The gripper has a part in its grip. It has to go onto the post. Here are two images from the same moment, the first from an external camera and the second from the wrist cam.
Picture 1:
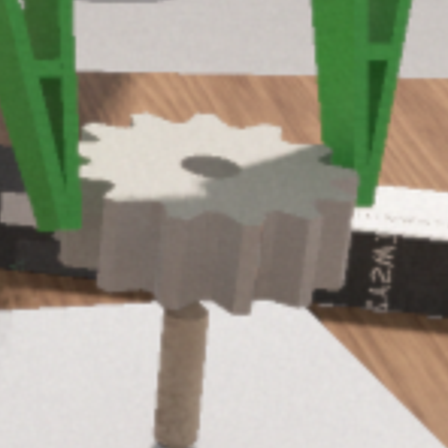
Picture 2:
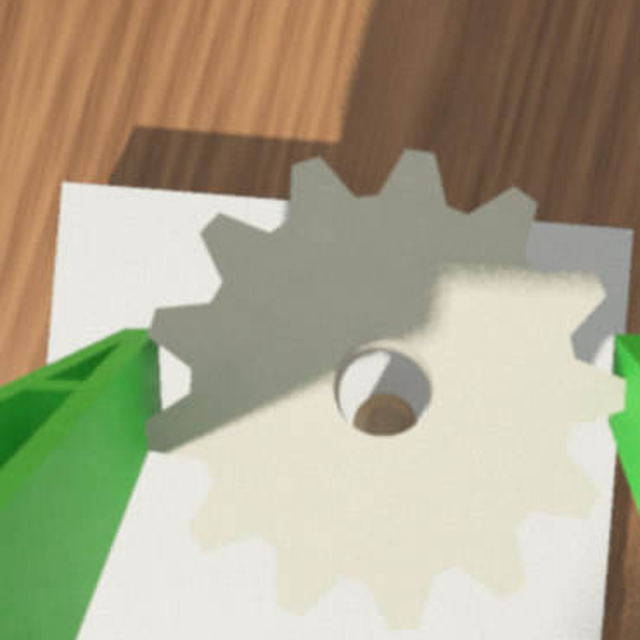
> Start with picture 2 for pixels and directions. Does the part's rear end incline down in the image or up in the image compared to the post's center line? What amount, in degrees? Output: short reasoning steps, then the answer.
Leading end at (384, 395)
10 mm back along its center line: (383, 390)
If it were straight, that would be at (384, 394)
The difference has a component of 3.9 px up in the image
At about 8.43 px/mm, that's 3.9 / 8.43 = 0.5 mm
Its rear end leans asin(0.5 / 10) = 3° that way, so its leading end points down in the image
=> up, 3 degrees
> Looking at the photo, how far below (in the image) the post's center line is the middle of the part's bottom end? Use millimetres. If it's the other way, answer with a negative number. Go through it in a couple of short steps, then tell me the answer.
Leading end at (384, 395), post at (384, 425)
Gap along the axis ≈ 10.8 mm
Pushed straight on, it lands at (384, 396)
Its miss has a component of 29.5 px up in the image
Scale that way ≈ 7.42 px/mm
Offset = 29.5 / 7.42 = 4.0 mm
=> -4.0
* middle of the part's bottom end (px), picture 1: (200, 254)
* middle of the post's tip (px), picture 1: (186, 303)
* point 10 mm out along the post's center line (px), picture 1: (191, 251)
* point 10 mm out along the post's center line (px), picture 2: (384, 426)
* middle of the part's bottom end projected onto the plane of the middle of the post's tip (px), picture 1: (195, 310)
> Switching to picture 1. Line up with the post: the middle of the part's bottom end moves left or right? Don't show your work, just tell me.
left
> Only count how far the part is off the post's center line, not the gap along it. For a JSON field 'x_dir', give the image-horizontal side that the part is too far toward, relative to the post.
right
